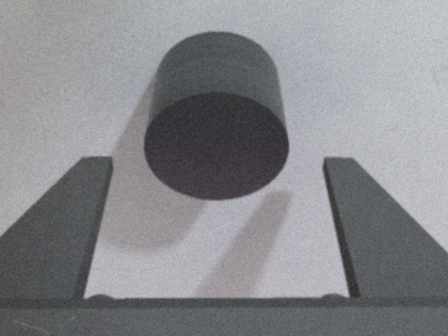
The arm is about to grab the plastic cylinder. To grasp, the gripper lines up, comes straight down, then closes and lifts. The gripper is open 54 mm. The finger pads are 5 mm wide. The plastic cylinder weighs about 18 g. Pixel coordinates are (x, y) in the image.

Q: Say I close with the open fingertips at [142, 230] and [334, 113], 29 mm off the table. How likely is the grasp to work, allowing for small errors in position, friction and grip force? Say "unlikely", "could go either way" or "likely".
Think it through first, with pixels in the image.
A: Way in: clear.
Between the pads: nothing. They close 4 mm short of it.
Answer: unlikely
